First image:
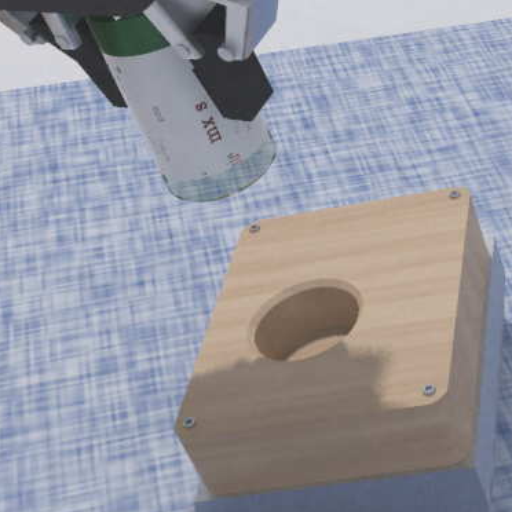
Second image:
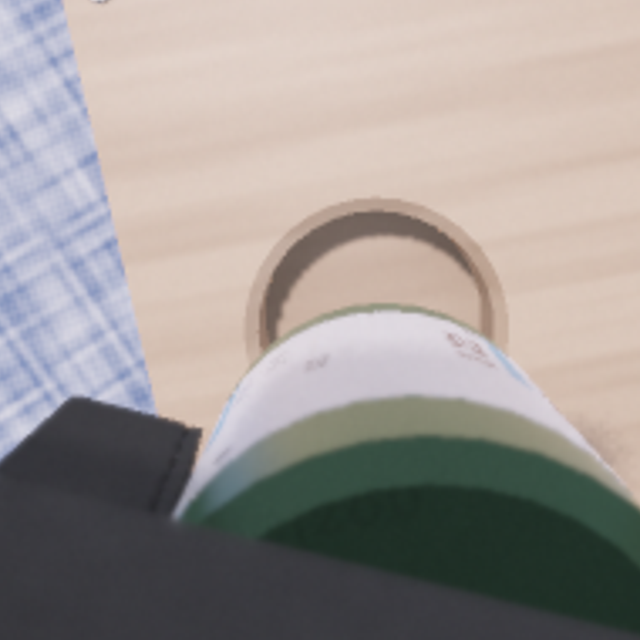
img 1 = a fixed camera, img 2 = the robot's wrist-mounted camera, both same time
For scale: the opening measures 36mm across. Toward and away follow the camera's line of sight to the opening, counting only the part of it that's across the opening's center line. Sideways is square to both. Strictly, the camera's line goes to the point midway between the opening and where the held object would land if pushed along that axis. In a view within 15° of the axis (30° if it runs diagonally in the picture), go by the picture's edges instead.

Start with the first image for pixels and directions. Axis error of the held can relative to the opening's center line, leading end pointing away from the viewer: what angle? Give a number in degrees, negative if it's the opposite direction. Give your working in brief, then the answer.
If it were straight, the held can would be seen about 61° from end-on
It's seen about 61° from end-on
Its rear end leans 61 - 61 = 0°
Final answer: 0
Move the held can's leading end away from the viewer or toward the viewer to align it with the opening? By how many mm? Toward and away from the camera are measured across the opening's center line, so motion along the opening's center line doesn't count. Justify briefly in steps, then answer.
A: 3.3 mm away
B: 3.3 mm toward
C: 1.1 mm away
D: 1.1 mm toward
Leading end at [224, 171], opening at [304, 318]
Gap along the axis ≈ 64.3 mm
Pushed straight in, it lands at [295, 329]
Its miss has a component of 6.1 px toward the viewer
Scale that way ≈ 1.83 px/mm
Offset = 6.1 / 1.83 = 3.3 mm
Final answer: A
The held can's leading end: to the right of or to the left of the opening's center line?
Left
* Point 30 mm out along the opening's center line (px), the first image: [273, 248]
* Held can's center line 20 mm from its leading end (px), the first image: [199, 115]
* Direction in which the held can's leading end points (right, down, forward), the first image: [0.24, 0.79, 0.57]
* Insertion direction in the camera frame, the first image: [0.24, 0.79, 0.57]
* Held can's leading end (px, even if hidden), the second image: [383, 468]
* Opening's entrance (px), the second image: [377, 332]
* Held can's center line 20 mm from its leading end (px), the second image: [391, 525]
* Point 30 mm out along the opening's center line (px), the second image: [384, 363]
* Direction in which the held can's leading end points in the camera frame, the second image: [-0.06, -0.20, 0.98]
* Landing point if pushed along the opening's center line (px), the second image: [368, 365]
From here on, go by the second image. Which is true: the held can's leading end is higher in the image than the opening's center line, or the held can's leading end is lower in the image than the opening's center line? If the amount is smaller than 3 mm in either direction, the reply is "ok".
Lower
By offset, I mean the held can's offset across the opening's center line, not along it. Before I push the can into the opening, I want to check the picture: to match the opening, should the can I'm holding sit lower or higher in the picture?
higher
